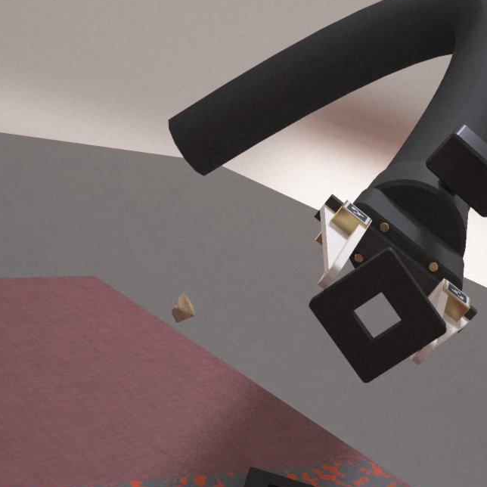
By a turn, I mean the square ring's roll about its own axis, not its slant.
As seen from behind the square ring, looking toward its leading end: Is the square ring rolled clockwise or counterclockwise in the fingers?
counterclockwise
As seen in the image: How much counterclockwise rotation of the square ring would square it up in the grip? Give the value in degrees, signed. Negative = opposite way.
+16.0
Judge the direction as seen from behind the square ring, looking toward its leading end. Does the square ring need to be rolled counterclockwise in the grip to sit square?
no
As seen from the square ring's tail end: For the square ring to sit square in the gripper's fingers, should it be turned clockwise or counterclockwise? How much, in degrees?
16.0° clockwise
